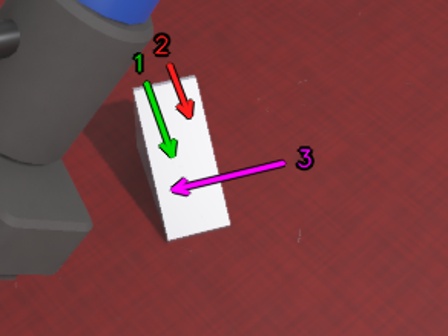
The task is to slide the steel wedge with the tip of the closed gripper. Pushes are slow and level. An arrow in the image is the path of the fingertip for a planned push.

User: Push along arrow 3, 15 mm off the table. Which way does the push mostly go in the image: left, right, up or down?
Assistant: left

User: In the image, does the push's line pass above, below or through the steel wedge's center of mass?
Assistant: Below it

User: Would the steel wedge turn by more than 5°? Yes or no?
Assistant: Yes
